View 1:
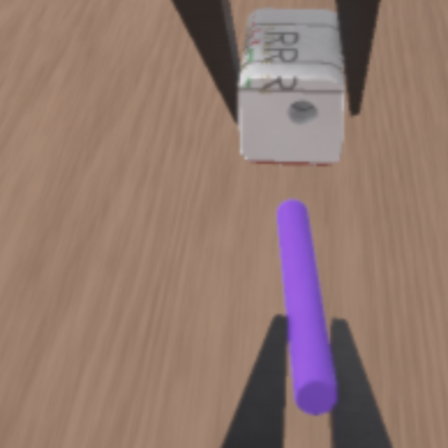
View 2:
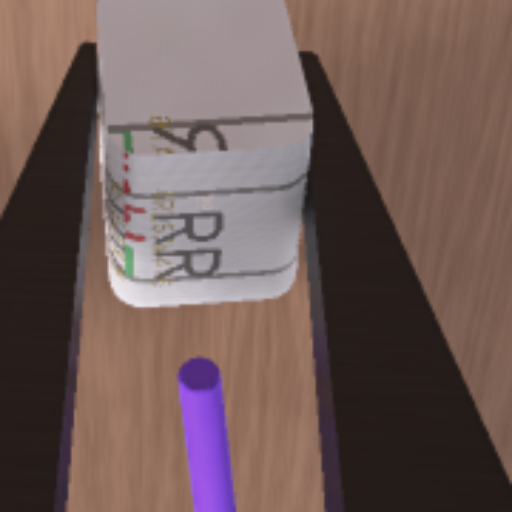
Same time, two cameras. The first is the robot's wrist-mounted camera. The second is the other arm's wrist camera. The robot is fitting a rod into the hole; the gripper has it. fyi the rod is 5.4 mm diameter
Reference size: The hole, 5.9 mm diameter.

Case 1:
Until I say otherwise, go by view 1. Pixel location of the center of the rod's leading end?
(292, 213)

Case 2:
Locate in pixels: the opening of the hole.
(302, 113)

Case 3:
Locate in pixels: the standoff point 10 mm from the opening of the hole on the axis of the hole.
(301, 144)

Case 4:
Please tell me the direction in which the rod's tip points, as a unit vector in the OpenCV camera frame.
[0.02, -0.25, 0.97]

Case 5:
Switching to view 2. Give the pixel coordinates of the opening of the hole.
(216, 231)

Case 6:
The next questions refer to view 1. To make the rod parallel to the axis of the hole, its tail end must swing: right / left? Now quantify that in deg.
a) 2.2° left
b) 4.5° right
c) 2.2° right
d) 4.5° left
d

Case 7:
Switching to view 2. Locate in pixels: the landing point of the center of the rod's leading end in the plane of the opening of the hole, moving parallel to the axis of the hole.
(206, 233)

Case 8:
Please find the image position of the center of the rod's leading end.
(199, 373)

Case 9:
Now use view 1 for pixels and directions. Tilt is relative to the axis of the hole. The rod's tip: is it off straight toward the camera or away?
Away, by 15.1°.

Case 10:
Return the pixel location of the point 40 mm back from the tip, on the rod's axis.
(310, 352)

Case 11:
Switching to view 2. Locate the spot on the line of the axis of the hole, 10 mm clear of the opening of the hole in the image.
(214, 282)

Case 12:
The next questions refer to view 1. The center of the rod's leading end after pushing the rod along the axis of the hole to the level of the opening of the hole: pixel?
(296, 112)

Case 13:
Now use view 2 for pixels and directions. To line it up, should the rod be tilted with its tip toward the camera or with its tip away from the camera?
Tilt it 13.9° with its tip toward the camera.

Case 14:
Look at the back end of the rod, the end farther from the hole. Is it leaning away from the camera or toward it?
Toward it

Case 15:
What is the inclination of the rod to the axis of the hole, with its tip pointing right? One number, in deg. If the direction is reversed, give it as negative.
-7.5

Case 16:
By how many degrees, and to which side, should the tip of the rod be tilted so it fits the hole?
7.5° to the right
